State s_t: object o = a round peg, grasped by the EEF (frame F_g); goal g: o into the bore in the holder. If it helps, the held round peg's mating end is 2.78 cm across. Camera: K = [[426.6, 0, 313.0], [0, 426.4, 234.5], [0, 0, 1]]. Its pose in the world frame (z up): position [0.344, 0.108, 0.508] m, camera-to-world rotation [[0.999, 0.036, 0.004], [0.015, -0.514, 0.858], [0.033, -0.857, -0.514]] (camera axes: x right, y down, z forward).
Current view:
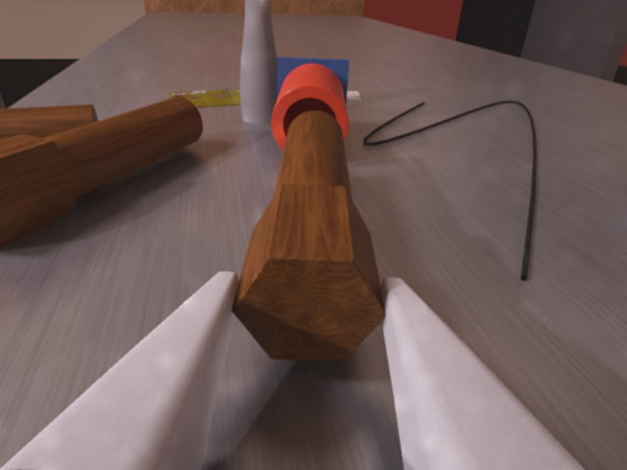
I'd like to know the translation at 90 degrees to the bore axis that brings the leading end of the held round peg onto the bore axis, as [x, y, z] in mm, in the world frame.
[-3.0, 0.0, 0.0]
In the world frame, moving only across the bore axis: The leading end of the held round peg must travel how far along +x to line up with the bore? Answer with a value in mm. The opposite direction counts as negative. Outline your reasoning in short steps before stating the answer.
Move right ≈ -3.0 mm, along [1.00, 0.00, -0.02]
Move to the far side ≈ 0.0 mm, along [-0.02, 0.00, -1.00]
x: -3.0 × 1.0 + 0.0 × -0.02 = -3.0 mm
So: -3.0
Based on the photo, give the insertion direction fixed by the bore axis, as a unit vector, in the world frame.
[0.00, 1.00, 0.00]
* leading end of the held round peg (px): (315, 138)
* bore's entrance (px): (310, 125)
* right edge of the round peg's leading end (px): (343, 140)
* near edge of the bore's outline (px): (311, 97)
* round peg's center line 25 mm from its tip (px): (314, 156)
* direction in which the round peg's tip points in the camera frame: [0.01, -0.51, 0.86]
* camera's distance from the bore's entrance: 23.7 cm
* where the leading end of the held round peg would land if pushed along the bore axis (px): (315, 125)
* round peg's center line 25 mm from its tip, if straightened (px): (314, 156)
